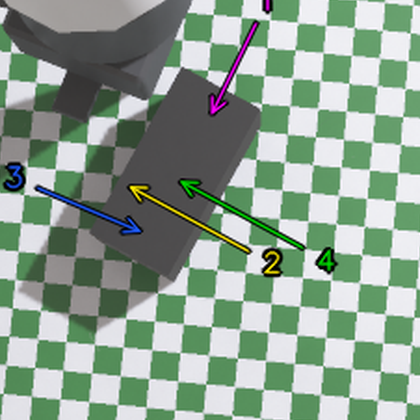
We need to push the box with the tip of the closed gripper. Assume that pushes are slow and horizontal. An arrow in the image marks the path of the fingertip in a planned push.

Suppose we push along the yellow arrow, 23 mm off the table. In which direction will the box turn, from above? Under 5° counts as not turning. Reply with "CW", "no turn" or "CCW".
CW
